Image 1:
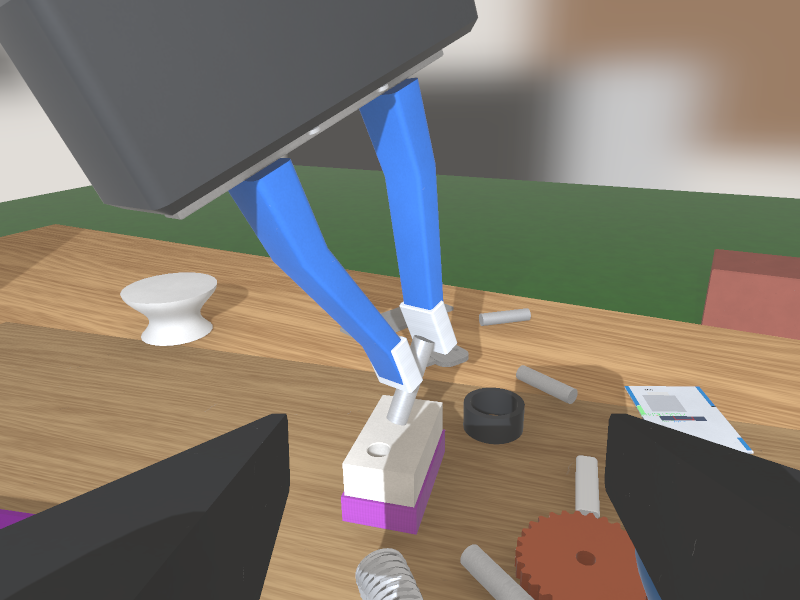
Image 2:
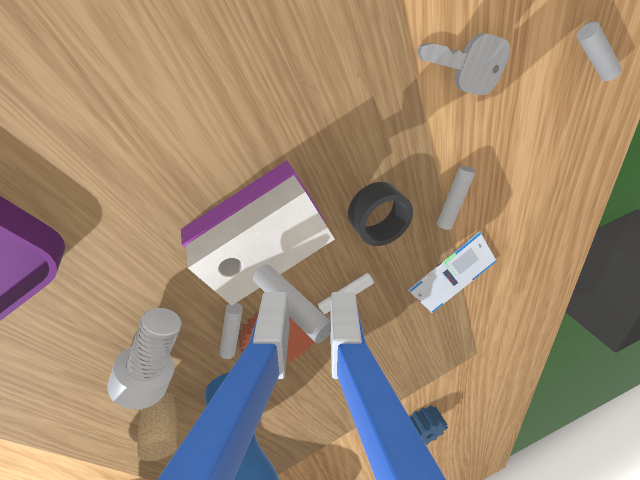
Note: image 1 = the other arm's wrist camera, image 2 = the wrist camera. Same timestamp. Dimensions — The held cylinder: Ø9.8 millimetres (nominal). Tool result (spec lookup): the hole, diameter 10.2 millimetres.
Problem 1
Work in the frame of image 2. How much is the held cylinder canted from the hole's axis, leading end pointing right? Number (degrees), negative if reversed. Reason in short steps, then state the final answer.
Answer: Leading end at (262, 273)
30 mm back along its center line: (307, 316)
If it were straight, that would be at (279, 324)
The difference has a component of 29.9 px right
At about 2.63 px/mm, that's 29.9 / 2.63 = 11.4 mm
Its back end leans asin(11.4 / 30) = 22° that way, so its leading end points left
=> -22
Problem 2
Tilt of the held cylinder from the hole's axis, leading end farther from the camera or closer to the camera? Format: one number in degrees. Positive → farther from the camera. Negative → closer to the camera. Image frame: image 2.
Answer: -8
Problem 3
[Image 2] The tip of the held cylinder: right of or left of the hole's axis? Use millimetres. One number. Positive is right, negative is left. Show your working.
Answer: Leading end at (262, 273), hole at (230, 267)
Gap along the axis ≈ 9.0 mm
Pushed straight in, it lands at (258, 261)
Its miss has a component of 28.0 px right
Scale that way ≈ 2.26 px/mm
Offset = 28.0 / 2.26 = 12.4 mm
=> 12.4
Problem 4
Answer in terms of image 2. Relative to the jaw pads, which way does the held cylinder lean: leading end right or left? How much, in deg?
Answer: left, 43 degrees
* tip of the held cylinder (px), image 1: (396, 420)
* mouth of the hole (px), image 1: (378, 449)
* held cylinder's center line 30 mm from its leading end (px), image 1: (417, 359)
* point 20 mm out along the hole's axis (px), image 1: (377, 411)
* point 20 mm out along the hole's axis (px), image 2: (238, 298)
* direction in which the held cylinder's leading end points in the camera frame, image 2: [-0.68, -0.51, 0.53]
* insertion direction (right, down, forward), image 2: [-0.34, -0.56, 0.75]
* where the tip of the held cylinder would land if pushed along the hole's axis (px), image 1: (396, 437)
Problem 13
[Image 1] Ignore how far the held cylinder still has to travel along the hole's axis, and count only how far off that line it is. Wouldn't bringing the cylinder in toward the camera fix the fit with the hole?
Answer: Yes
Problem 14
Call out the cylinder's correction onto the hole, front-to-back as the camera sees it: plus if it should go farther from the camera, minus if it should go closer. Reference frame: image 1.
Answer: -9.0 mm
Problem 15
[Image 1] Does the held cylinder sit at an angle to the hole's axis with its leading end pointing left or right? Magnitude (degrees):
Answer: left, 20 degrees
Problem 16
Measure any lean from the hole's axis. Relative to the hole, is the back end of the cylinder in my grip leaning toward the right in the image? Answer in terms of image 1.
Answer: Yes
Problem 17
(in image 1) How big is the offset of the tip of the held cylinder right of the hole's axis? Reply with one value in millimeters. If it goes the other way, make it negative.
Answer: 8.5
